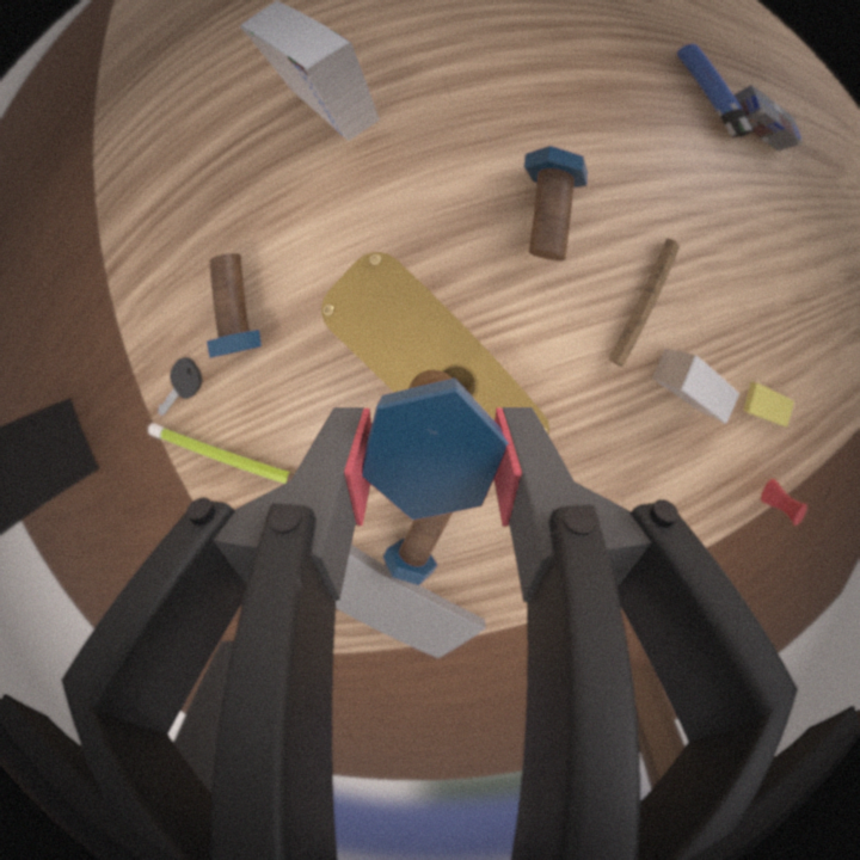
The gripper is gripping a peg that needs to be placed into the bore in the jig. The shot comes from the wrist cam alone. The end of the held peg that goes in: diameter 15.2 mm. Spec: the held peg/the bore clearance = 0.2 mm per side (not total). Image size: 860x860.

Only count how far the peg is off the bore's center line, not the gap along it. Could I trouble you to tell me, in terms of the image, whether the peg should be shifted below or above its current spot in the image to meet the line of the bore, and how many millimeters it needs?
Below, 3.3 mm
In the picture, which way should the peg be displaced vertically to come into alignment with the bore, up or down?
Down
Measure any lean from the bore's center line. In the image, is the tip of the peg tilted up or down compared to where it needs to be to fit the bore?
up
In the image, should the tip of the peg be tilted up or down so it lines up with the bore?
down
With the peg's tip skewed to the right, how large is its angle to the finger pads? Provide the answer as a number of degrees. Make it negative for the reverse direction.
0
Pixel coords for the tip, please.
[432, 394]
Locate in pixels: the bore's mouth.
[455, 386]
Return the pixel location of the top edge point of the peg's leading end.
[433, 369]
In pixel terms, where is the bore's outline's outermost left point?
[435, 386]
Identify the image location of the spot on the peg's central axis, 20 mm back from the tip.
[432, 416]
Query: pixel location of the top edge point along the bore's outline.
[456, 366]
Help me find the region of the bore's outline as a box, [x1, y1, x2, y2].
[436, 366, 475, 405]
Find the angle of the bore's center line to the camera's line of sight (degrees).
12
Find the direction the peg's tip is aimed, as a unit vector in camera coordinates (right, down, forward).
[0.04, -0.35, 0.94]
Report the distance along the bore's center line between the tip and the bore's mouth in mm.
Unclear from nearly end-on: roughly 19 to 33 mm. A side view would settle it.
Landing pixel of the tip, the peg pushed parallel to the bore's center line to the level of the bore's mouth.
[434, 377]
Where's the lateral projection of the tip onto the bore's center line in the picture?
[460, 405]
